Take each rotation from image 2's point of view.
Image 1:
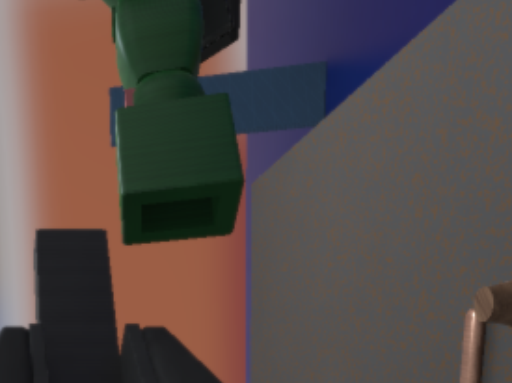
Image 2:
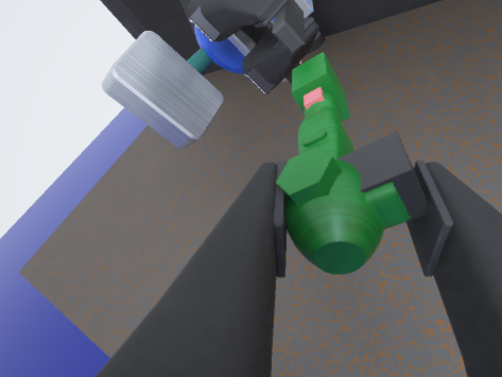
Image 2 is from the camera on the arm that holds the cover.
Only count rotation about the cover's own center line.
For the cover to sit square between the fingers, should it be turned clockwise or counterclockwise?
clockwise
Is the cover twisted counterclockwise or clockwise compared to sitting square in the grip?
counterclockwise
